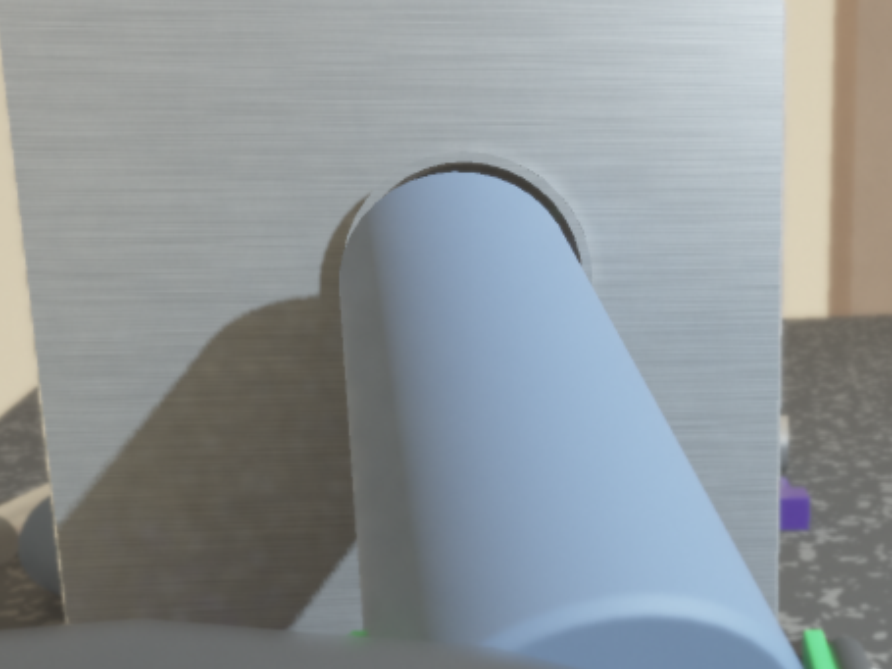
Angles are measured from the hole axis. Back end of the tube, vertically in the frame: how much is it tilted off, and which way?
18°, down
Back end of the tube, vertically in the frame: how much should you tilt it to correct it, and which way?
18°, up
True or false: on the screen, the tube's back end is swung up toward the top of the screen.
False
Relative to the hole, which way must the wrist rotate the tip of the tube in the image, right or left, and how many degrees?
Right, 10 degrees
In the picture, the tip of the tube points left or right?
left
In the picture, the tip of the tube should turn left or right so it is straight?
right
